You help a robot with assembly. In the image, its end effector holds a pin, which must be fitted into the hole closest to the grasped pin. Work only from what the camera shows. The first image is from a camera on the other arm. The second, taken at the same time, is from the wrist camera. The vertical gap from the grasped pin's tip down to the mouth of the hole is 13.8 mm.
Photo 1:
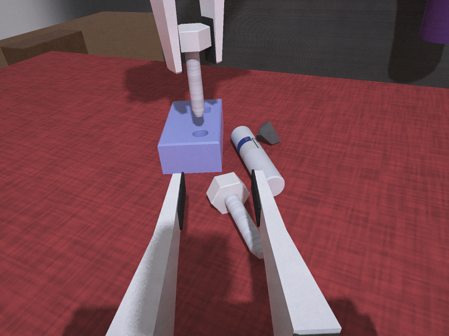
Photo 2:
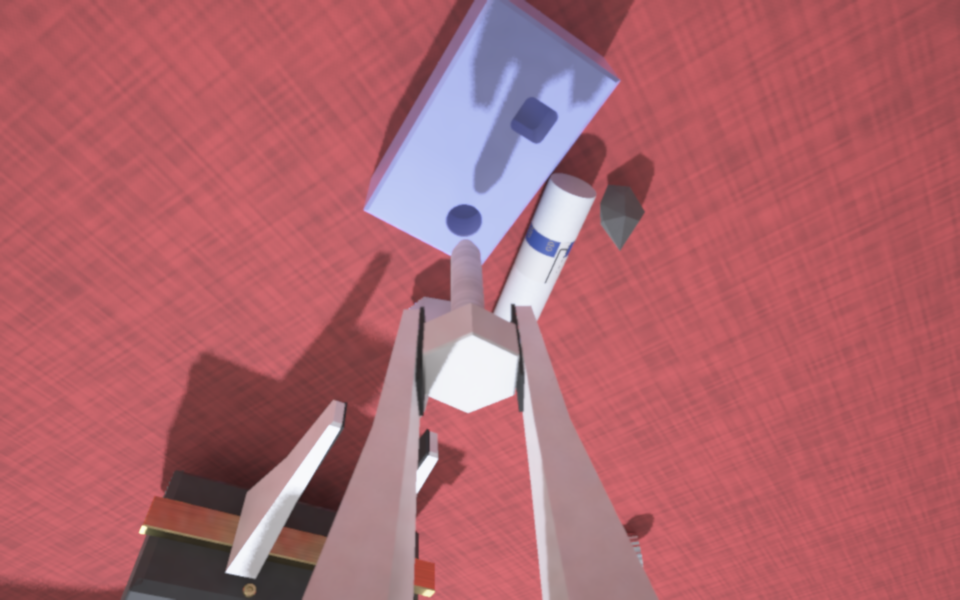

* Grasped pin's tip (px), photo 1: [199, 115]
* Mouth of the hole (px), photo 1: [200, 133]
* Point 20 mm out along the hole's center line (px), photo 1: [197, 106]
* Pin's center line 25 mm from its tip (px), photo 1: [194, 79]
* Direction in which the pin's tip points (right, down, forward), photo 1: [0.06, 0.82, 0.57]
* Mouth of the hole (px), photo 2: [464, 220]
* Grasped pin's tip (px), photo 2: [465, 246]
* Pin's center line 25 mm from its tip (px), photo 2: [467, 295]
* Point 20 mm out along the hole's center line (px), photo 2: [465, 254]
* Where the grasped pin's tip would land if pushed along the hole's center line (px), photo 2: [464, 223]
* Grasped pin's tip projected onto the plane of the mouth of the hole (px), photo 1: [201, 133]

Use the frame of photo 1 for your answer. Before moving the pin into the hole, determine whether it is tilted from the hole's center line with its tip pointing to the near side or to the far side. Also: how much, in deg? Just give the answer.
0°
